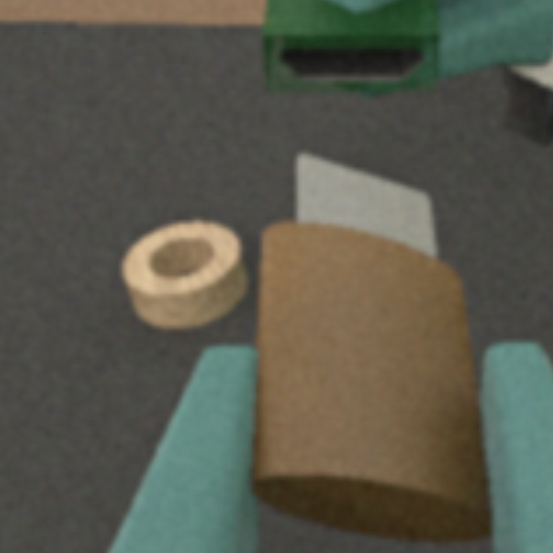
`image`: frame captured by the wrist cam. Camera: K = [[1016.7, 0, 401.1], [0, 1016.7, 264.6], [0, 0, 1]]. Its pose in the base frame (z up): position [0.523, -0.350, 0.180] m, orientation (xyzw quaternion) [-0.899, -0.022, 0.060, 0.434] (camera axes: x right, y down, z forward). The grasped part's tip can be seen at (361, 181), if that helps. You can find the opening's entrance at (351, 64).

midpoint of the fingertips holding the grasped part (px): (373, 374)
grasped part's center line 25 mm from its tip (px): (368, 311)
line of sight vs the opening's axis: 32°
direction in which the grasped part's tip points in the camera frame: [-0.06, -0.70, 0.71]
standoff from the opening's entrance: 28 mm
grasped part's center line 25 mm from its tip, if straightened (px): (361, 309)
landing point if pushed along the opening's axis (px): (361, 72)
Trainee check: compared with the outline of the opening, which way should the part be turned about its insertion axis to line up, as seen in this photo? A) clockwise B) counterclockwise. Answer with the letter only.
B
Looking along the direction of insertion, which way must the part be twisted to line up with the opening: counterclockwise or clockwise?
counterclockwise
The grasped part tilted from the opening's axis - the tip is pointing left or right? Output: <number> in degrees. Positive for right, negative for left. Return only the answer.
-2
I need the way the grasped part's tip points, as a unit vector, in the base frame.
[-0.14, 0.98, 0.12]
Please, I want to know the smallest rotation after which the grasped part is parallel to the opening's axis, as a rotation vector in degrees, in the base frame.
[-1, 0, -2]
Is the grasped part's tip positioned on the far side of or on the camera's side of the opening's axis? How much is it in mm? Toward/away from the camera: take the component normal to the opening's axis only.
1 mm to the far side
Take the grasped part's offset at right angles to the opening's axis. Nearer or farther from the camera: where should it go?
nearer
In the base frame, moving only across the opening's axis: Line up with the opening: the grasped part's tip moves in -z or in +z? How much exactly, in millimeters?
2 mm +z
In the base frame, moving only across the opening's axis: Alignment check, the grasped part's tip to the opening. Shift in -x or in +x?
-x
